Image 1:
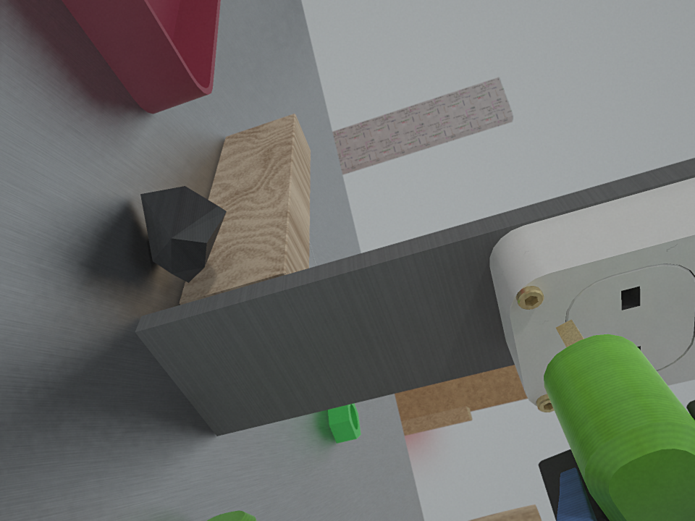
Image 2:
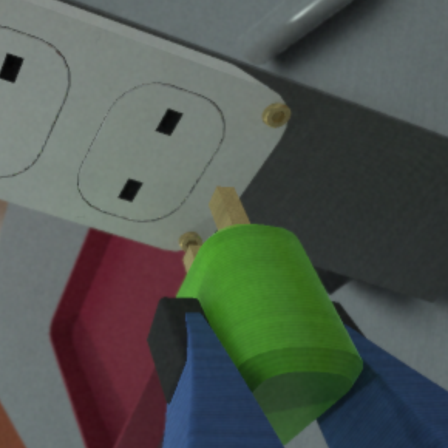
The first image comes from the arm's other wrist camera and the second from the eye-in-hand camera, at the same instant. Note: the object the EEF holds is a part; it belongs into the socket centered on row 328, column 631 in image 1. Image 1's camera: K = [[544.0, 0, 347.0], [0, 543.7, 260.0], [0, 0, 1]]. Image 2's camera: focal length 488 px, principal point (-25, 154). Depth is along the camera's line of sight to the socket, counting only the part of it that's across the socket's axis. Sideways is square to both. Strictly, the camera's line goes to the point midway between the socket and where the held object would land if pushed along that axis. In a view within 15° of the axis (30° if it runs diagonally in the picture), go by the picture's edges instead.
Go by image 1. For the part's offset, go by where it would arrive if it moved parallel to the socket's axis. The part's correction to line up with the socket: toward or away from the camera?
Away
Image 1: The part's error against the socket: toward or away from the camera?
Toward
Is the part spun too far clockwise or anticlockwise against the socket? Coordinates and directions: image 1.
anticlockwise
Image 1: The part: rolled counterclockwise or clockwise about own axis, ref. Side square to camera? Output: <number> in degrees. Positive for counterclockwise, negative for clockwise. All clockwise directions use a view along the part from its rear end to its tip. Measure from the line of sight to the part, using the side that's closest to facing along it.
2
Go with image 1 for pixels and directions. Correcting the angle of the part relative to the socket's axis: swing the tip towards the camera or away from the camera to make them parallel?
Towards
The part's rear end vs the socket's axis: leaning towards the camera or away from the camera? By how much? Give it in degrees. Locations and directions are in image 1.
Towards, 14°
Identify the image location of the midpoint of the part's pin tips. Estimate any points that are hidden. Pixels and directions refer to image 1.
(591, 365)
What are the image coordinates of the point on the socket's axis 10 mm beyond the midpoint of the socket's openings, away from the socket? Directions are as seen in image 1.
(649, 356)
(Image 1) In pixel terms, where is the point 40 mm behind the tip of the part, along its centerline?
(670, 500)
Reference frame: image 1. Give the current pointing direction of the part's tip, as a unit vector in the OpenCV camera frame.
[0.07, -0.39, 0.92]
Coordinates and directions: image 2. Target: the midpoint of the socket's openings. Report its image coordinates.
(149, 157)
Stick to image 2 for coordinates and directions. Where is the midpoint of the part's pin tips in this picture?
(206, 224)
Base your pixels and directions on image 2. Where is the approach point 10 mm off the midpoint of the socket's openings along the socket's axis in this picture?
(160, 175)
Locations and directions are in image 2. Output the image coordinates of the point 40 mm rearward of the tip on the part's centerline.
(262, 382)
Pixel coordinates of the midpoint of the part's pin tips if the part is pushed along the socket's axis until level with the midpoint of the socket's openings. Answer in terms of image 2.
(186, 195)
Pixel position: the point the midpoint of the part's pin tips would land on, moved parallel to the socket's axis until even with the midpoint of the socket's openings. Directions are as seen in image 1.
(569, 324)
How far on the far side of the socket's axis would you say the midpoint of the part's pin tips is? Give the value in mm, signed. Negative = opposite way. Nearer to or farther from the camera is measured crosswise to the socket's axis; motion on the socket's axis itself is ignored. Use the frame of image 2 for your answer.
16.7
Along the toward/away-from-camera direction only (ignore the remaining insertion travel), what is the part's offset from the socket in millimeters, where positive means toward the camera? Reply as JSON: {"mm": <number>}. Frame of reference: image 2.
{"mm": -16.7}
